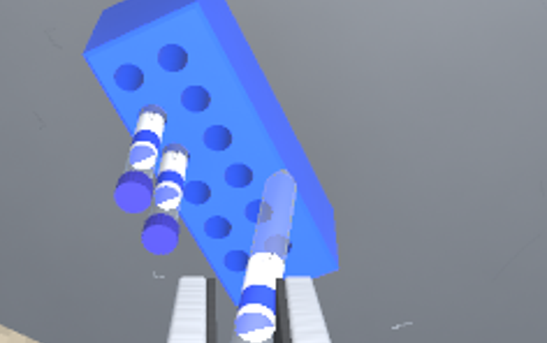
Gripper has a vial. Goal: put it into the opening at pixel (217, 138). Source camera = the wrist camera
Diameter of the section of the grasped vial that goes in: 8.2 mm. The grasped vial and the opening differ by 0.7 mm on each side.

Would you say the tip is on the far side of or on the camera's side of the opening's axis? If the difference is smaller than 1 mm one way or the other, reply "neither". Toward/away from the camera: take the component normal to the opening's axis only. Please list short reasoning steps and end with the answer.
Tip at [283, 172], opening at [217, 138]
Gap along the axis ≈ 46.6 mm
Pushed straight in, it lands at [281, 94]
Its miss has a component of 46.5 px towards the camera
Scale that way ≈ 2.85 px/mm
Offset = 46.5 / 2.85 = 16.3 mm
Final answer: camera's side
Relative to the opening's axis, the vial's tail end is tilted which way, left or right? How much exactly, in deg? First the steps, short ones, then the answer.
Tip at [283, 172]
50 mm back along its center line: [261, 289]
If it were straight, that would be at [285, 290]
The difference has a component of 24.1 px left
At about 4.61 px/mm, that's 24.1 / 4.61 = 5.2 mm
Its tail end leans asin(5.2 / 50) = 6° that way, so its tip points right
Final answer: 6° left
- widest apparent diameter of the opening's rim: 30 px
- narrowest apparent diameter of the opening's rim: 26 px
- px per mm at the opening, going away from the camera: 2.8
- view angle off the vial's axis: 31°
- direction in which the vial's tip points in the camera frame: [0.17, -0.48, 0.86]
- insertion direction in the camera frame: [0.06, -0.48, 0.87]
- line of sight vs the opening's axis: 29°
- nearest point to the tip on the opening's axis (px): [208, 220]
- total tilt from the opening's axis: 6°
